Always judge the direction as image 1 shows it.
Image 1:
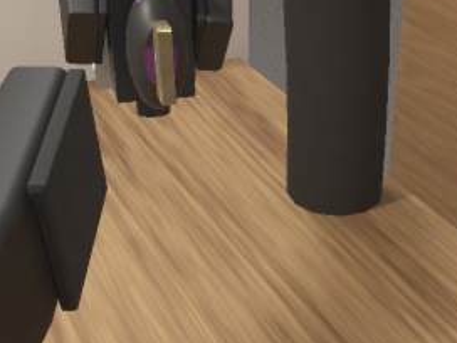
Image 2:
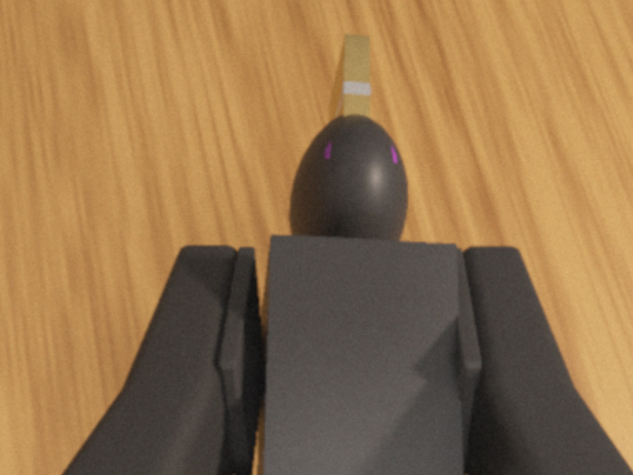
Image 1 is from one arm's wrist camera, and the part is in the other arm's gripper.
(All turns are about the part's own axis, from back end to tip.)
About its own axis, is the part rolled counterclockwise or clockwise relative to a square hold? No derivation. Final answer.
counterclockwise
